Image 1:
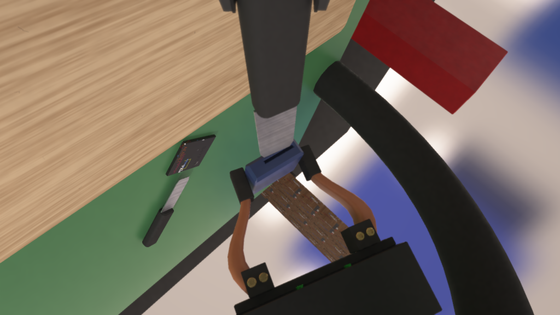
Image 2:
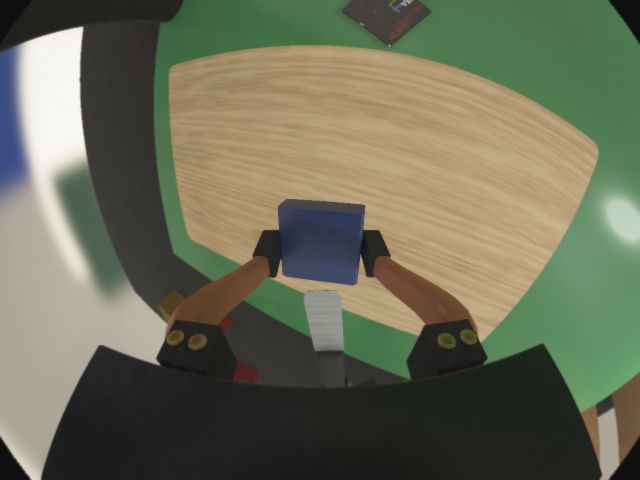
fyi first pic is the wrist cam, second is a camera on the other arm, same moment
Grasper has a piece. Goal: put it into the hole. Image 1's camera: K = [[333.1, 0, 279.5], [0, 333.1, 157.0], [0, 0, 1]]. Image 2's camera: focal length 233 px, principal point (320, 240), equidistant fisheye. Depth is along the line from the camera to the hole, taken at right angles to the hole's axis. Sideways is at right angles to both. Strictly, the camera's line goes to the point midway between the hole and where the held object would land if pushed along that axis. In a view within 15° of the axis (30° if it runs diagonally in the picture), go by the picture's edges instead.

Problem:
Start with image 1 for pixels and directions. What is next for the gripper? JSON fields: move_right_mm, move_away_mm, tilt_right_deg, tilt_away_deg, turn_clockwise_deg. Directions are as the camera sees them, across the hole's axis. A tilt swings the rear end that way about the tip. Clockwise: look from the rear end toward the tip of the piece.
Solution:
{"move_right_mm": 2.0, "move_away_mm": 3.6, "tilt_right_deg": 8, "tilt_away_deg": 2, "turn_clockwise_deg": -8}

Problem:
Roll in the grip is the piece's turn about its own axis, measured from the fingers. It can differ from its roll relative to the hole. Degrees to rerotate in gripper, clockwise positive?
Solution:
+25°

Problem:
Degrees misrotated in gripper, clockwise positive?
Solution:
-25°
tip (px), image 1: (276, 151)
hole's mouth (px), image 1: (279, 153)
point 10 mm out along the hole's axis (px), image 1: (281, 148)
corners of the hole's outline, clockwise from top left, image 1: (263, 160), (292, 144), (293, 146), (265, 163)
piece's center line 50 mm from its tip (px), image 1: (276, 118)
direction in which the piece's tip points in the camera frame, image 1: [0.00, 0.34, 0.94]
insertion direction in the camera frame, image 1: [-0.14, 0.31, 0.94]
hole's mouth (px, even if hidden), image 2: (314, 273)
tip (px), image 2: (320, 290)
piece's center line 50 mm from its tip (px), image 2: (327, 338)
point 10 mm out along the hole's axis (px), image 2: (314, 286)
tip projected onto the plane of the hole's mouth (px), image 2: (321, 274)
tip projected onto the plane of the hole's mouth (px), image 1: (274, 157)

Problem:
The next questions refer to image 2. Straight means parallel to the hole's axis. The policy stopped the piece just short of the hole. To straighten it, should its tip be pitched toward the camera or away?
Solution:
Its tip should be pitched away from the camera.

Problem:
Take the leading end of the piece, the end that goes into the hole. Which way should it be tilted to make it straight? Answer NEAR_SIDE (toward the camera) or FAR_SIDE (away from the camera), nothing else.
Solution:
FAR_SIDE
